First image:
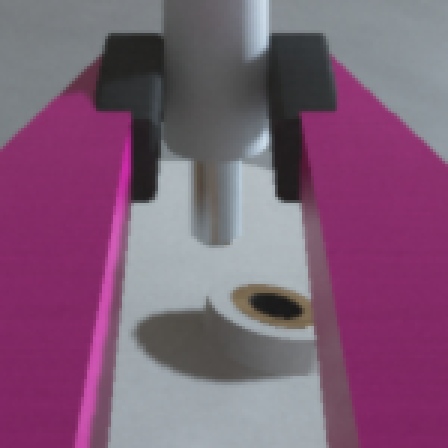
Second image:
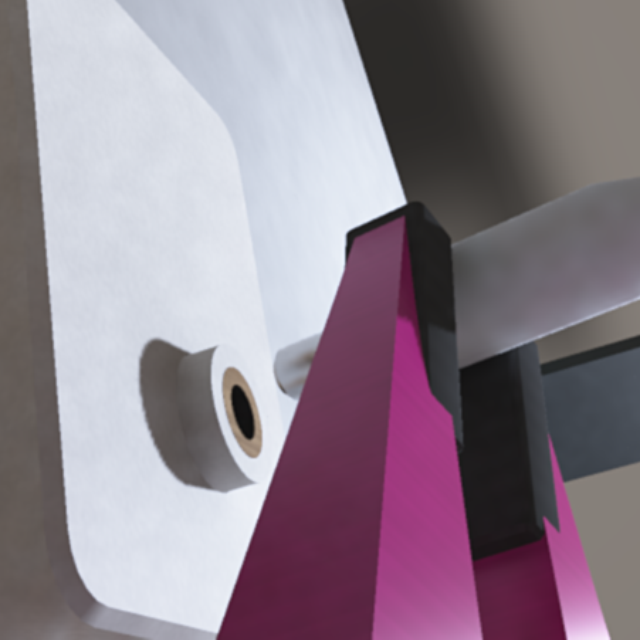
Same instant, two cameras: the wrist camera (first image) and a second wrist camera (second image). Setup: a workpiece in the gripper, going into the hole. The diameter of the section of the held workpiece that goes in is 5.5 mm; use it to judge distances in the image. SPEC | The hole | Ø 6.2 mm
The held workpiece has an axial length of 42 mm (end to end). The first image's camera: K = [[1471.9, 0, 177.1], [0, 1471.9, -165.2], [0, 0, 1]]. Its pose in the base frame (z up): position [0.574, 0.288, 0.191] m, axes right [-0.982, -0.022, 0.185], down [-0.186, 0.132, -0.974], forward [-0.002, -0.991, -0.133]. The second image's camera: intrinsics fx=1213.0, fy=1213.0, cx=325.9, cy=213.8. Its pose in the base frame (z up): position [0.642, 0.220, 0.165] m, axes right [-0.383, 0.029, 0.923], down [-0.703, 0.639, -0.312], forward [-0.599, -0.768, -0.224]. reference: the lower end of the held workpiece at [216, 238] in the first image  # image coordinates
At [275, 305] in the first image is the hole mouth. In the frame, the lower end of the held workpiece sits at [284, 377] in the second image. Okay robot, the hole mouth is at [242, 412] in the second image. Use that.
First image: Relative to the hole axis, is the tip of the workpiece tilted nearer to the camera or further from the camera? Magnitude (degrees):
further, 6°

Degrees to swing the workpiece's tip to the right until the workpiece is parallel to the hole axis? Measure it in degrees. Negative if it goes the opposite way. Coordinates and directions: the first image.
-10

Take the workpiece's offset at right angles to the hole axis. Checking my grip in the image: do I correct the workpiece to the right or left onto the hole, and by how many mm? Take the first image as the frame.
Right, 7.7 mm

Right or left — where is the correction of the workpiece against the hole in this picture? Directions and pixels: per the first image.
Right

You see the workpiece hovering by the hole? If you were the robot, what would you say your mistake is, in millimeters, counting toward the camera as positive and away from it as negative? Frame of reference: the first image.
+6.0 mm

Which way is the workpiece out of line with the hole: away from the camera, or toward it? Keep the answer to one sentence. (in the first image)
It is out of line toward the camera.
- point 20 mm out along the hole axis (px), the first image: [311, 134]
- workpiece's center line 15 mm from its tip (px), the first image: [215, 105]
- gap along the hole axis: 8.5 mm
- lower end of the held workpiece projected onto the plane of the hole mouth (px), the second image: [206, 401]
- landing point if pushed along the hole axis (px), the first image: [201, 312]
